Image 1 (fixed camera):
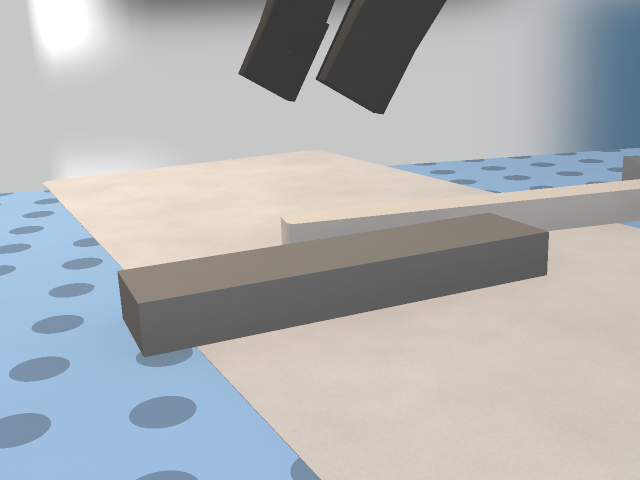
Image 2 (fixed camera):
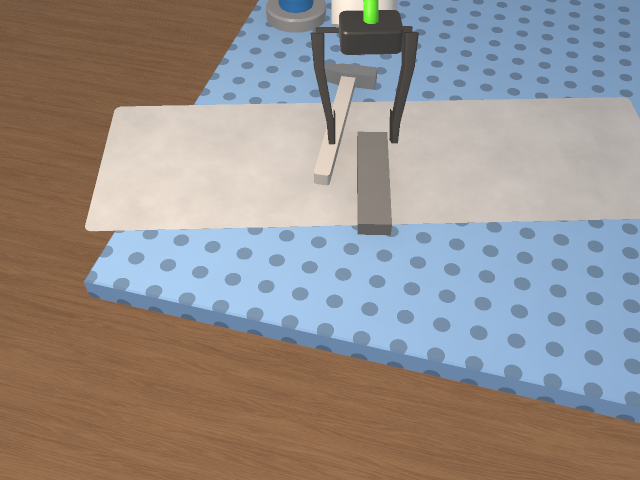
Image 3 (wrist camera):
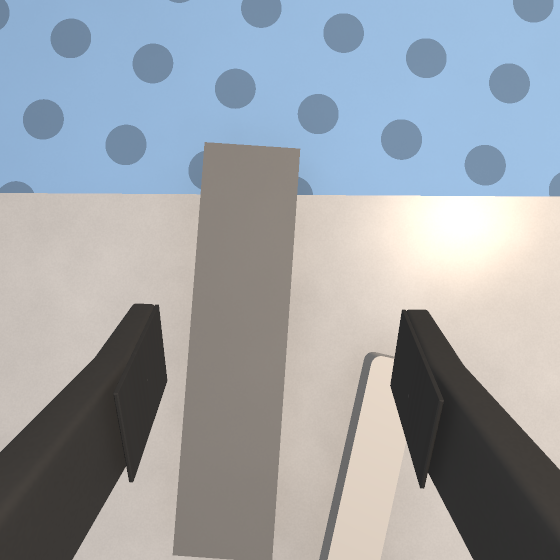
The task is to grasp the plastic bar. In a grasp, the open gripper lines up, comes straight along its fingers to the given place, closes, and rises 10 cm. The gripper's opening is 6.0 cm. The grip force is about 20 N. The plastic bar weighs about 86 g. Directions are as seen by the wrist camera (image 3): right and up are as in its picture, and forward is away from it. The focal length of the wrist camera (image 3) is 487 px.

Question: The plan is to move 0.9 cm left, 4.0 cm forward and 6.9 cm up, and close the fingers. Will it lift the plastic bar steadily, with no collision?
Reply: No

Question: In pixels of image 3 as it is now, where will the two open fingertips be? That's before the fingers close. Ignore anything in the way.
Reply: [166, 125] and [342, 129]
